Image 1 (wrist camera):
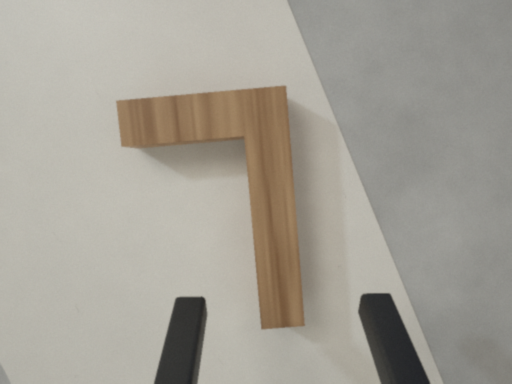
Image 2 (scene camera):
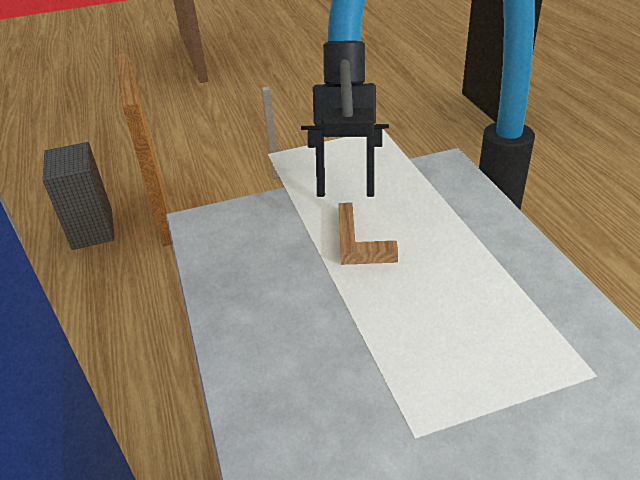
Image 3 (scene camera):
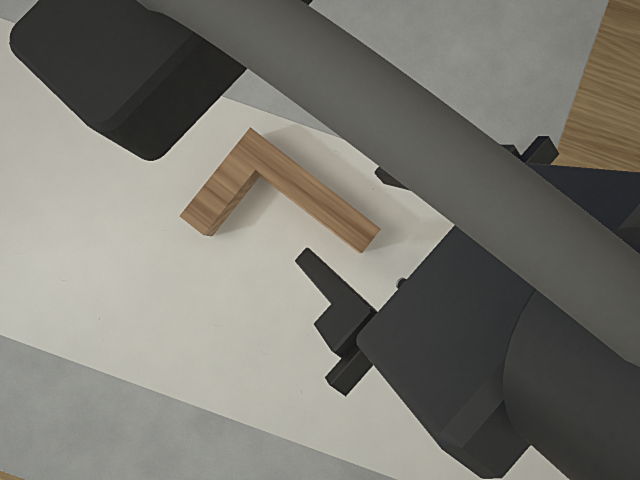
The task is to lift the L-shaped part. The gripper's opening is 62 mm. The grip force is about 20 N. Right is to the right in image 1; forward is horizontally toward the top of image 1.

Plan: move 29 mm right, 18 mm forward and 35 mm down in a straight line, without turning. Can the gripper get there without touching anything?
No
